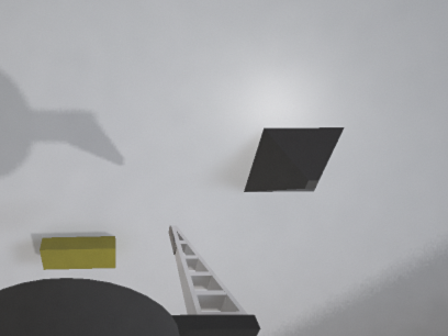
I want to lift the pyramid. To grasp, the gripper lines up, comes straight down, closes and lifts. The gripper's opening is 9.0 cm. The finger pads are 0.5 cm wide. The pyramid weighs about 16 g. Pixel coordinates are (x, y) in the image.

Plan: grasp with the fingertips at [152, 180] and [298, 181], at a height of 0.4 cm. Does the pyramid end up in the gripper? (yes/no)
no
